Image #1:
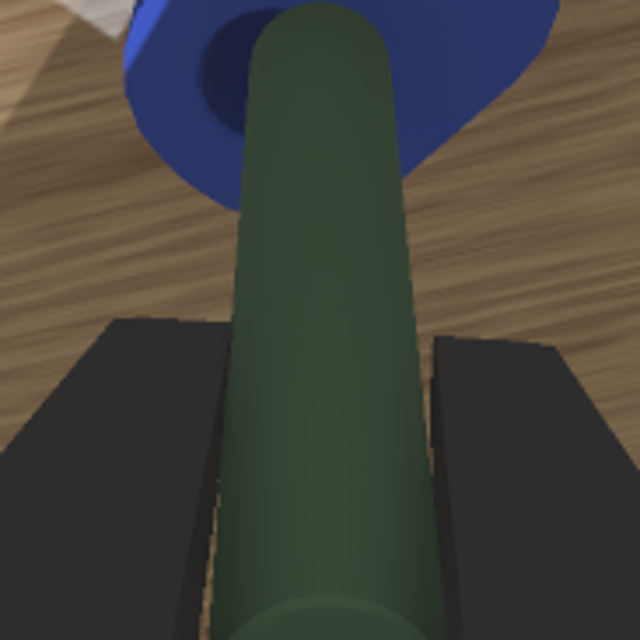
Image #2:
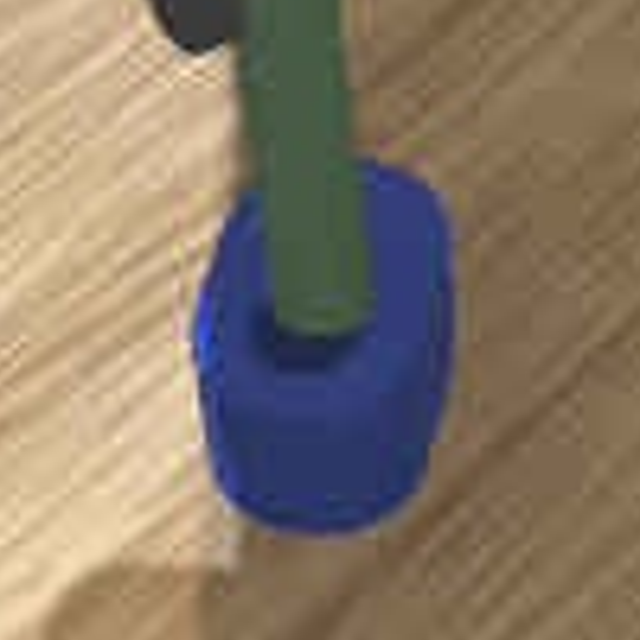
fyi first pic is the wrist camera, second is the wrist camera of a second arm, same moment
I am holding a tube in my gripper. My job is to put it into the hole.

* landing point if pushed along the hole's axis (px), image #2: (323, 305)
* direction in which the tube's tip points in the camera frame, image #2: [0.07, 0.67, 0.74]
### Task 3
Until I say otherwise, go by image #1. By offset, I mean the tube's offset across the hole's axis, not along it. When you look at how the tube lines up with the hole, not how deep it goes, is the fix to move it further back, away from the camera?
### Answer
Yes
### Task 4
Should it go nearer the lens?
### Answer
No
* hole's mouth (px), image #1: (275, 79)
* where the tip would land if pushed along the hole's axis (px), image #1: (320, 63)
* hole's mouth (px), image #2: (302, 328)
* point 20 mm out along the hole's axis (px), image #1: (263, 223)
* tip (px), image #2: (323, 300)
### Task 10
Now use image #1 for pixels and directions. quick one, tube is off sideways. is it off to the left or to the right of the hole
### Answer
to the right
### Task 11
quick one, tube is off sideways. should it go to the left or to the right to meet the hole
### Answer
to the left
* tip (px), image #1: (320, 69)
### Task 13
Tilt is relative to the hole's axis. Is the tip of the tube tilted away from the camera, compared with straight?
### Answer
Yes
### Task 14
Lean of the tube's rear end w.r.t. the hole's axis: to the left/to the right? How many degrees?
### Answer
right, 1°
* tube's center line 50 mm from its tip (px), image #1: (324, 410)
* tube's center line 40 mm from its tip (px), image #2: (285, 25)
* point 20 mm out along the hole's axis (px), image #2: (291, 215)
